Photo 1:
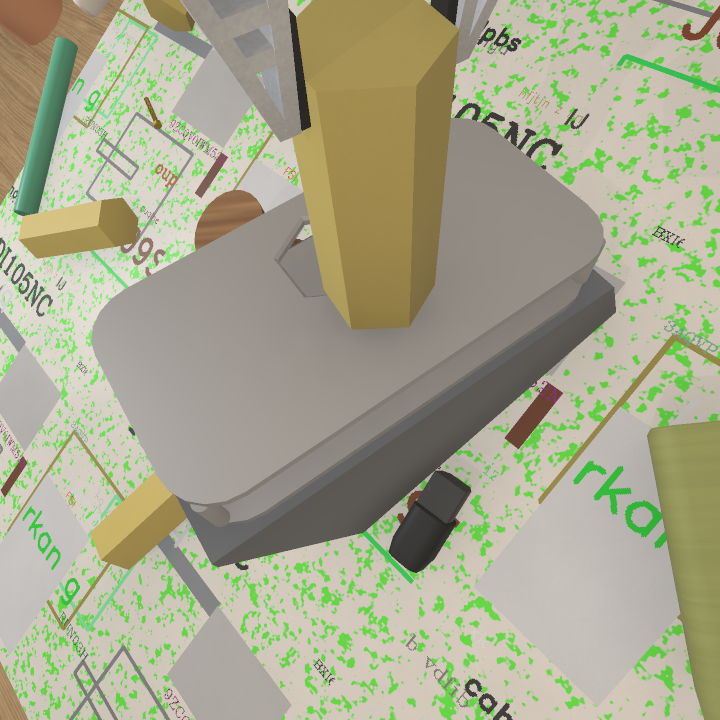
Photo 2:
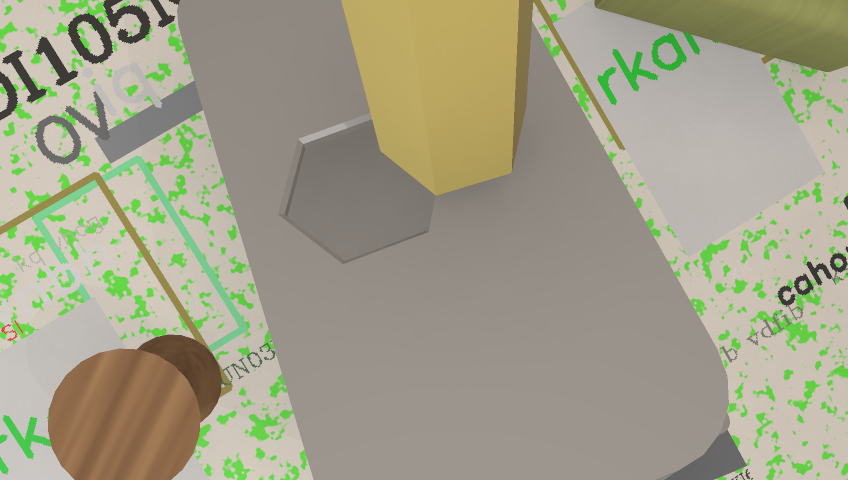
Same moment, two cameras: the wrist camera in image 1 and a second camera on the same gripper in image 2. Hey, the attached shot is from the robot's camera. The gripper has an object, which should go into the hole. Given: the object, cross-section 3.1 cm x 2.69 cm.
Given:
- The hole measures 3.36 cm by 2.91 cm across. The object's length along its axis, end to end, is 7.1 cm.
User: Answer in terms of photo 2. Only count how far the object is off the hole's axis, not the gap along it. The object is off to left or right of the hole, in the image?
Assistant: Right
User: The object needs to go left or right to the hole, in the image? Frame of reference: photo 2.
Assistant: Left
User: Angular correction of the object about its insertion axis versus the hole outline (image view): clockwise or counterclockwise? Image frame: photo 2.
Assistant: counterclockwise
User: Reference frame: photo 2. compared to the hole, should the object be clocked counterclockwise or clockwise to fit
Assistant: counterclockwise
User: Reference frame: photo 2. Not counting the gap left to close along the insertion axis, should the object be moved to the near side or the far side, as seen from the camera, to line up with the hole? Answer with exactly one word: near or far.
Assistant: near
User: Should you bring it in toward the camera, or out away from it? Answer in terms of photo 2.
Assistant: In toward the camera
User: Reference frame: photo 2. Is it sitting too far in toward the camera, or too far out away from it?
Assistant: Too far out away from it
